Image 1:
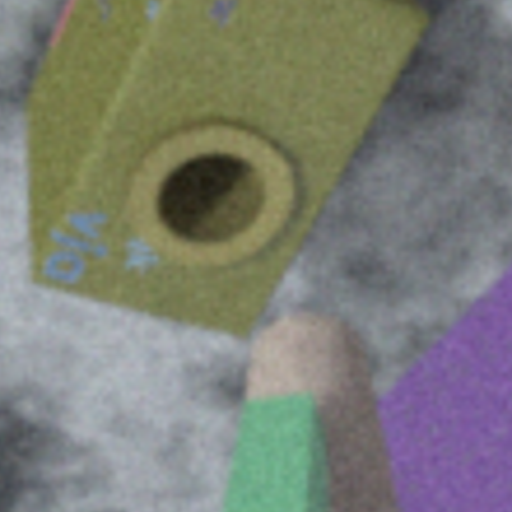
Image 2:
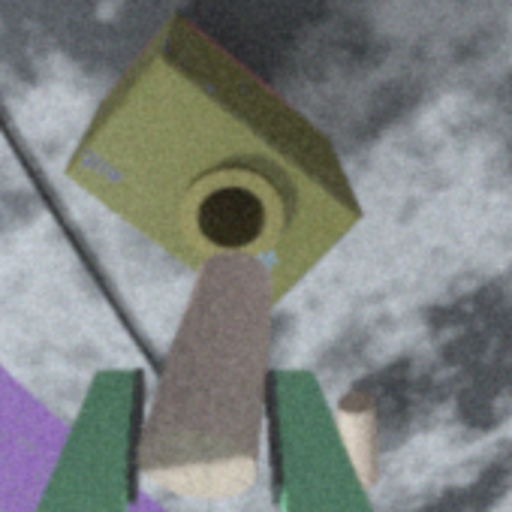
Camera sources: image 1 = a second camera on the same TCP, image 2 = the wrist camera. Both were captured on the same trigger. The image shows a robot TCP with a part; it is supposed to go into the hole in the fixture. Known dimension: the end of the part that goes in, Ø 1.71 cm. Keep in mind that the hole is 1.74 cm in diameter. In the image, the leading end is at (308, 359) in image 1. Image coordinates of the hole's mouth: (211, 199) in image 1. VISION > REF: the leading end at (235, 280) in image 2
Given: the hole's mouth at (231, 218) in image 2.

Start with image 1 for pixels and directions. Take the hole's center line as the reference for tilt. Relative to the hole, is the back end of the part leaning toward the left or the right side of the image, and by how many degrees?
Toward the left side, 10 degrees
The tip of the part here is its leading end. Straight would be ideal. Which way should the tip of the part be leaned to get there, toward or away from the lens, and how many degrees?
Toward the lens, 9°
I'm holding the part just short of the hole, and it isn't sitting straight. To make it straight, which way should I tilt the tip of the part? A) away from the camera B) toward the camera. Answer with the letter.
B
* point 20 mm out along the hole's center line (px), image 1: (233, 276)
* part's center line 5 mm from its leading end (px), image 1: (309, 383)
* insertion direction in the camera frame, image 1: [-0.24, -0.43, 0.87]
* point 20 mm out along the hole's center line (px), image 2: (233, 256)
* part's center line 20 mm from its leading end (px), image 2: (219, 353)
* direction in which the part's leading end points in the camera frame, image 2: [0.16, -0.42, 0.89]
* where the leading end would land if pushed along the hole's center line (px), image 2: (231, 195)
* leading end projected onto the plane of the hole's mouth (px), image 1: (248, 187)
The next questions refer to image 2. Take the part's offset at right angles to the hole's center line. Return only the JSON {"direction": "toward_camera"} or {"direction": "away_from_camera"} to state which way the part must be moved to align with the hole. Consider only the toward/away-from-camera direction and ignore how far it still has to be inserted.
{"direction": "away_from_camera"}
